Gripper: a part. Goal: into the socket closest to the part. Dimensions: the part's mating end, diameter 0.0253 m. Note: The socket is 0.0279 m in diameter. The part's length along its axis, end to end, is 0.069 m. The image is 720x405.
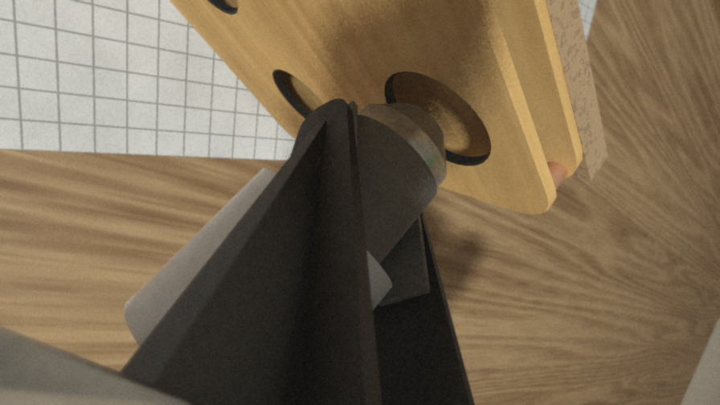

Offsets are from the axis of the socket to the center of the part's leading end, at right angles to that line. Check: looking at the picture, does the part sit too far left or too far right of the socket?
Too far left

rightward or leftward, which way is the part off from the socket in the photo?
leftward

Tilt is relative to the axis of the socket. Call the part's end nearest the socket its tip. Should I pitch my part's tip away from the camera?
No.

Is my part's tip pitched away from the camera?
Yes.

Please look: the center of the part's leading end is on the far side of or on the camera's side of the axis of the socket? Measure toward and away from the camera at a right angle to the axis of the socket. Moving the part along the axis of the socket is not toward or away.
far side

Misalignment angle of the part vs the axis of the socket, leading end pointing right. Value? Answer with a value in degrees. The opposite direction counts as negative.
+2
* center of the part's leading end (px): (419, 126)
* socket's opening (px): (434, 122)
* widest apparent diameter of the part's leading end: 59 px
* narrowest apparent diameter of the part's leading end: 29 px
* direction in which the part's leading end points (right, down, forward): [0.65, -0.72, 0.25]
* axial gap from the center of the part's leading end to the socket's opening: 0.9 mm
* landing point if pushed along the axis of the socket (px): (421, 124)
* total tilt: 3°
